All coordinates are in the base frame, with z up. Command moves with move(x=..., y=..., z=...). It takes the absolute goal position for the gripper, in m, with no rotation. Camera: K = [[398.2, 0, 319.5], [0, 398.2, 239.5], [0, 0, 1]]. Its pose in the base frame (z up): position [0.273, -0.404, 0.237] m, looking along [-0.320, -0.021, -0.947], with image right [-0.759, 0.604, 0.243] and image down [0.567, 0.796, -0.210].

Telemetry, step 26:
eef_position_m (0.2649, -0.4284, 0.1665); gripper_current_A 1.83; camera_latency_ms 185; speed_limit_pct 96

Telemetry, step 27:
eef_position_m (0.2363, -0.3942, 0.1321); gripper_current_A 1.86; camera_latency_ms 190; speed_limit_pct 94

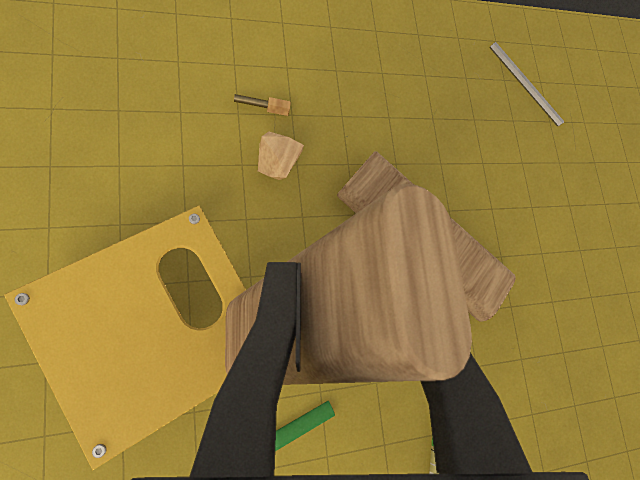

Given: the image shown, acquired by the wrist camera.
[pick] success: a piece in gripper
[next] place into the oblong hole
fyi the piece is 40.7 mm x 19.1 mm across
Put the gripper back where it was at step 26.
move(x=0.2649, y=-0.4284, z=0.1665)
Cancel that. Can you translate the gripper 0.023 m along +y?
move(x=0.2363, y=-0.3712, z=0.1321)
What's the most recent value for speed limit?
94%
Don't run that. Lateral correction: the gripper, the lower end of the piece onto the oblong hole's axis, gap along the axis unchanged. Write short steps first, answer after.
Now at (0.2363, -0.3942, 0.1321)
Move by (0.0054, -0.0348, 0.0000)
x: 0.2363 + 0.0054 = 0.2417
y: -0.3942 - 0.0348 = -0.4290
z: 0.1321 + 0.0000 = 0.1321
=> move(x=0.2417, y=-0.4290, z=0.1321)
